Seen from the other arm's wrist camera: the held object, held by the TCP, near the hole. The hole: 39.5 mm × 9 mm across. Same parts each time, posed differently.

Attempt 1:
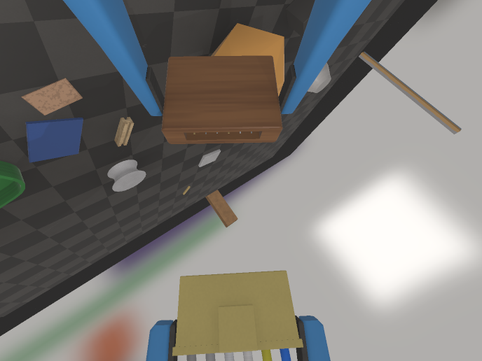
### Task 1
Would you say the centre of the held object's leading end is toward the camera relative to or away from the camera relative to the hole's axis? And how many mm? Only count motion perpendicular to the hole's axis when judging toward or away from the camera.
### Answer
toward, 8.1 mm
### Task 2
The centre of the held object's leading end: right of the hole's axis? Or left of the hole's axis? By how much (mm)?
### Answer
right, 3.0 mm
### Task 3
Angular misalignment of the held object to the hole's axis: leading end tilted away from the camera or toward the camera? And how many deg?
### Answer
away, 14.3 degrees
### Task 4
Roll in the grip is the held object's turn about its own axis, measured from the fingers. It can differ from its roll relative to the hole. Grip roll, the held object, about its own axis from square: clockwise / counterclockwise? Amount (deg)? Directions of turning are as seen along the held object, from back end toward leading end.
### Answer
counterclockwise, 0.2 degrees
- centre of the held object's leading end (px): x=233, y=274
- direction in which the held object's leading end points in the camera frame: [-0.05, -0.80, 0.60]
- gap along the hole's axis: 63.0 mm

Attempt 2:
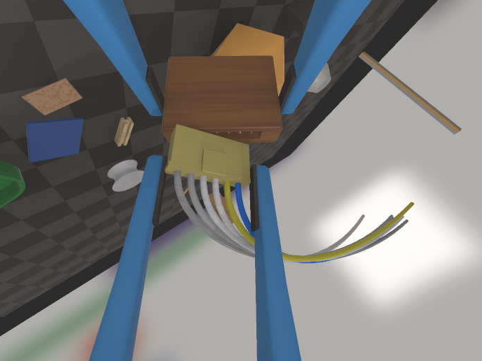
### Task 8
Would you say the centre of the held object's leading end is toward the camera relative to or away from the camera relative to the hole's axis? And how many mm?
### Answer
toward, 1.6 mm
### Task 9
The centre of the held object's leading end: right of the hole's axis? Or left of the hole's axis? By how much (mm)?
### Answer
left, 5.8 mm
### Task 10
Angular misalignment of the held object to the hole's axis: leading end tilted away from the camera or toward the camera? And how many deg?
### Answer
away, 7.2 degrees
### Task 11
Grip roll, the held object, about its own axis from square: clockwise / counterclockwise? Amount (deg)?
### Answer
clockwise, 16.5 degrees
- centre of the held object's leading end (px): x=211, y=138
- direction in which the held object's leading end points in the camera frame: [0.02, -0.87, 0.49]
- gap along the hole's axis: 2.3 mm

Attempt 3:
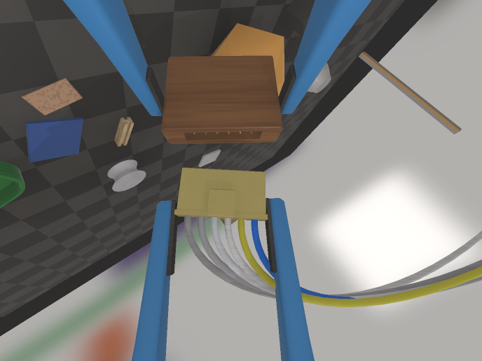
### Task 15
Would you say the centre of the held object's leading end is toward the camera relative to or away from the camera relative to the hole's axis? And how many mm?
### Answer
toward, 0.3 mm
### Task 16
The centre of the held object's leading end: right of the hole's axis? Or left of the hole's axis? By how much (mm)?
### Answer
0.0 mm
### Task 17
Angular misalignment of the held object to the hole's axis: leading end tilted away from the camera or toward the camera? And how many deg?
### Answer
0.0 degrees
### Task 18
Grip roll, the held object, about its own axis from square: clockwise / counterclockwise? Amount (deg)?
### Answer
0.0 degrees
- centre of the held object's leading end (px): x=223, y=172
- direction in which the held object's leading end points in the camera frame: [0.05, -0.92, 0.38]
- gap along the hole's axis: 19.7 mm
